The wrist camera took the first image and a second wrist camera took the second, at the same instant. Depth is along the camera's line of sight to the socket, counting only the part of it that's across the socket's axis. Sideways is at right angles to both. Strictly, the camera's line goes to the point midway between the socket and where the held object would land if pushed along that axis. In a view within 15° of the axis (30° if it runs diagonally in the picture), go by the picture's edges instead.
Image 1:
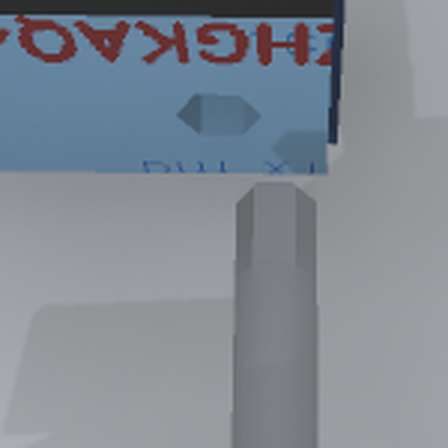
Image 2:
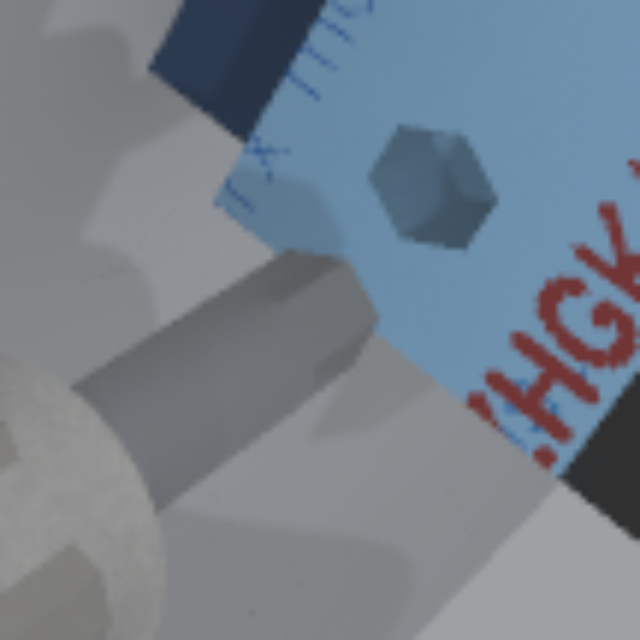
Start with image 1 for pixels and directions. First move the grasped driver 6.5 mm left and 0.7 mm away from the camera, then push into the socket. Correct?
Not yet. Turn the grasped driver 2° clockwise, as seen from its back end. Then make that move, and guide it straight in.
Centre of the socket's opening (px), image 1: [219, 115]
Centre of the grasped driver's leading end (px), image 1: [276, 198]
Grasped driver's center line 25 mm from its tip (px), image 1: [274, 415]
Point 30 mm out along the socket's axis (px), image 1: [212, 367]
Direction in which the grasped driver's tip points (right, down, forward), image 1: [-0.01, -0.95, 0.30]
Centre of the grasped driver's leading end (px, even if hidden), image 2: [323, 305]
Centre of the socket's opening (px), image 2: [431, 187]
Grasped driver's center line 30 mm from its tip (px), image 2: [82, 470]
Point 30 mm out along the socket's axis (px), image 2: [214, 326]
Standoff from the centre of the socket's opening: 10.4 mm
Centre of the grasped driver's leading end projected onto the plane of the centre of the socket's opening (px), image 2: [392, 258]
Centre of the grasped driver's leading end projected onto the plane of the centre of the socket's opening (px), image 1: [277, 114]
